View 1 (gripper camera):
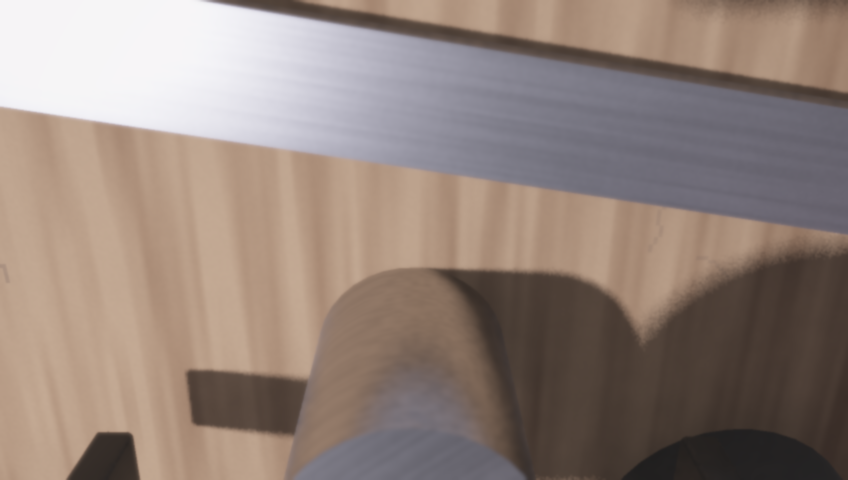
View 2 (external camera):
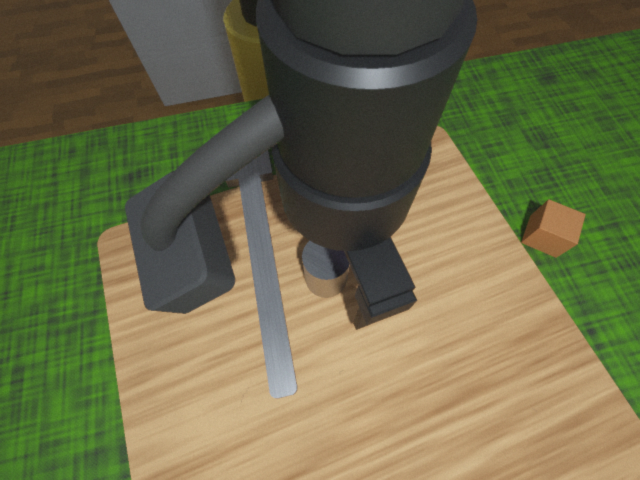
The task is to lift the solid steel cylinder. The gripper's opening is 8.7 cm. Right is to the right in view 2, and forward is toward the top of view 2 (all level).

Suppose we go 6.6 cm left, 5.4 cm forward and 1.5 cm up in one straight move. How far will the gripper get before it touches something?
About 3.3 cm
